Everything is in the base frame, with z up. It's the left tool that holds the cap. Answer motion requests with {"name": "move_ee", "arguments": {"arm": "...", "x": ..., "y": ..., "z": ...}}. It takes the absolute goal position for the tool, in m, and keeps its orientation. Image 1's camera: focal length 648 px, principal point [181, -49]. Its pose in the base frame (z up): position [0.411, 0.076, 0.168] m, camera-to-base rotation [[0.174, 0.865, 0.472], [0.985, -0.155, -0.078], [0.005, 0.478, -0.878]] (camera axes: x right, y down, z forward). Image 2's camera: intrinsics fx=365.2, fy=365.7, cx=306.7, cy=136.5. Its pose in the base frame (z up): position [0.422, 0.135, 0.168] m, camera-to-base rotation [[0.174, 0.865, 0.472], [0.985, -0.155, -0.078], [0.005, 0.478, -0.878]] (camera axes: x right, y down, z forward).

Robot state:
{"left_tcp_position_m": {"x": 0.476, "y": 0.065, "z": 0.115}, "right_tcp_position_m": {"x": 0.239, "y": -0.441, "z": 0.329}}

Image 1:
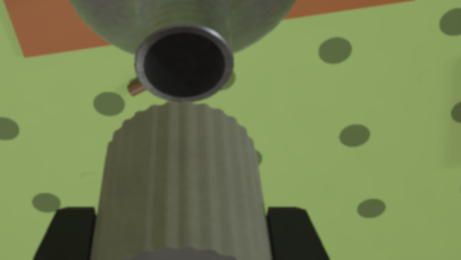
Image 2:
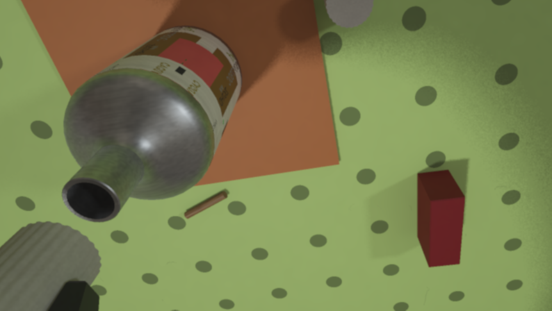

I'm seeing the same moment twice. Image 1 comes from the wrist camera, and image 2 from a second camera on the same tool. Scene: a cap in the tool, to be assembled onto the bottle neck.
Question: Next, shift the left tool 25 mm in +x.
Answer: {"name": "move_ee", "arguments": {"arm": "left", "x": 0.501, "y": 0.065, "z": 0.115}}
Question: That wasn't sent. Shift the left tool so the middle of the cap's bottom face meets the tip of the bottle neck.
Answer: {"name": "move_ee", "arguments": {"arm": "left", "x": 0.473, "y": 0.066, "z": 0.099}}
